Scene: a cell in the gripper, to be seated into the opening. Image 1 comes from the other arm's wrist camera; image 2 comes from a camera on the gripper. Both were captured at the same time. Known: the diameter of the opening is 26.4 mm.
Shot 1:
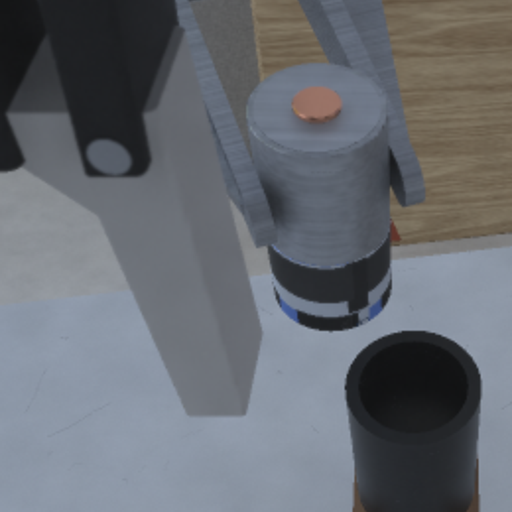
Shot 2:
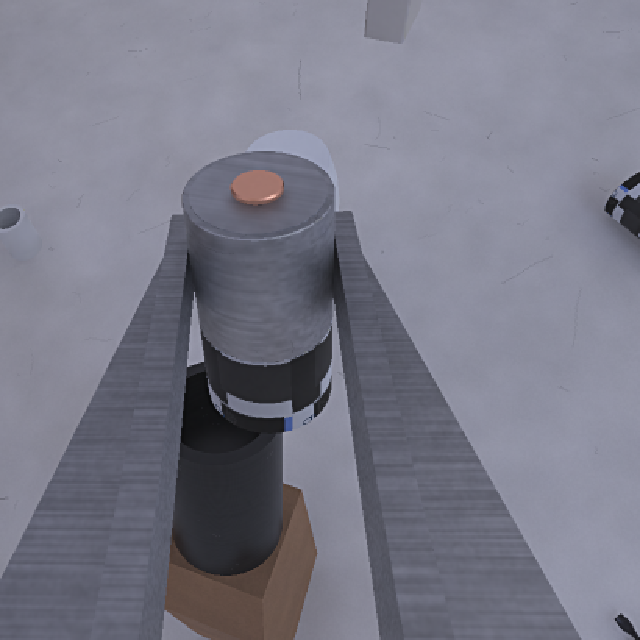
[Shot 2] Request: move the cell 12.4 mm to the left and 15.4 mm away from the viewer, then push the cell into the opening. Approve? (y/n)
Yes. It's already straight, so go ahead.
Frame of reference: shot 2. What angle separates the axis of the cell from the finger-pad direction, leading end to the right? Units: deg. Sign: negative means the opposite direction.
2
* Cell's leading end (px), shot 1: (333, 286)
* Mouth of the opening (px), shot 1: (413, 385)
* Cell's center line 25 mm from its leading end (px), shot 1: (326, 205)
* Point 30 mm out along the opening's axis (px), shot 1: (411, 310)
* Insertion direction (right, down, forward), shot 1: [-0.03, 0.51, 0.86]
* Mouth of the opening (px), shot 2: (217, 408)
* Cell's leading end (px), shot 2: (269, 382)
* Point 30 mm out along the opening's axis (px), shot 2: (210, 322)
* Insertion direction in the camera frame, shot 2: [0.05, 0.81, 0.58]
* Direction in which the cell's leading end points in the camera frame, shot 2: [0.09, 0.79, 0.60]
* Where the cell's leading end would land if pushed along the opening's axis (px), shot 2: (271, 459)
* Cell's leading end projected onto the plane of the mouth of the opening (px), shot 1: (342, 354)
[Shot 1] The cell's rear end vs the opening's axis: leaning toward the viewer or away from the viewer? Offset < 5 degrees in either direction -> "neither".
neither
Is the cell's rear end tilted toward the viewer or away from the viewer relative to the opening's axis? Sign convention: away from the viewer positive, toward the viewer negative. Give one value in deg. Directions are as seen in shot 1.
2
